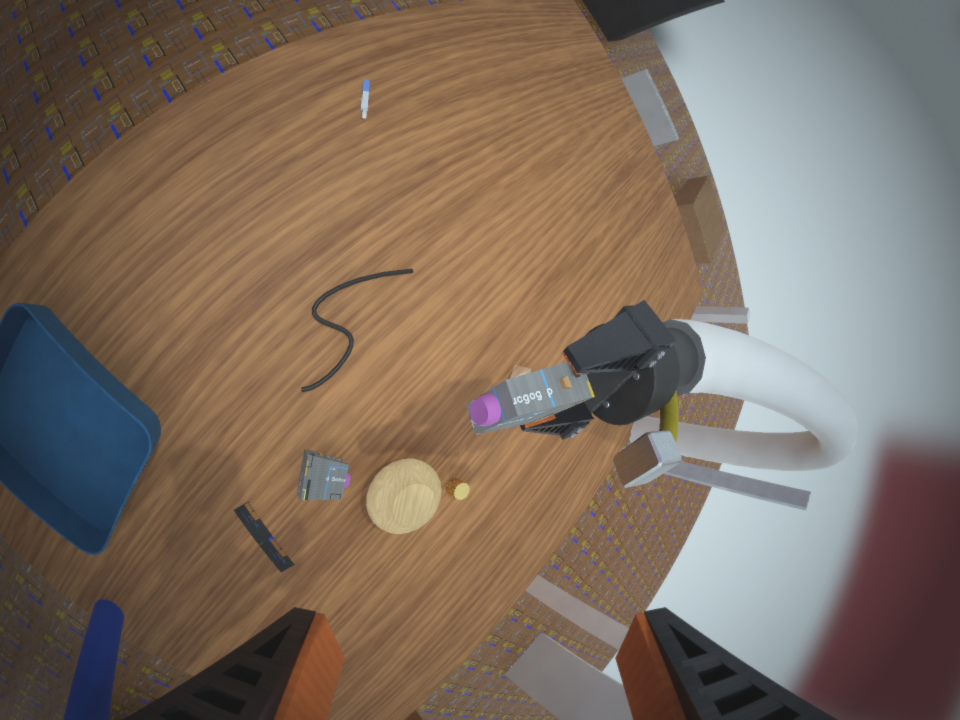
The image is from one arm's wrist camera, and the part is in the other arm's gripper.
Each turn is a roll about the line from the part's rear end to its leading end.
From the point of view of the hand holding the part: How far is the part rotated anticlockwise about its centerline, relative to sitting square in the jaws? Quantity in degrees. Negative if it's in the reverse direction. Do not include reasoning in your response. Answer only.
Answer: 16
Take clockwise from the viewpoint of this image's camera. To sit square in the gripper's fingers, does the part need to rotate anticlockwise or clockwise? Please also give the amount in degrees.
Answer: 16° anticlockwise
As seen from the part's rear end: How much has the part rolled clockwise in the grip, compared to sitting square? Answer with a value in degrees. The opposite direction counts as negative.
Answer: -16
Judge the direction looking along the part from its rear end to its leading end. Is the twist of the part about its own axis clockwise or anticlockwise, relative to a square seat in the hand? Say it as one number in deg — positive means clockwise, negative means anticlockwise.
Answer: -16
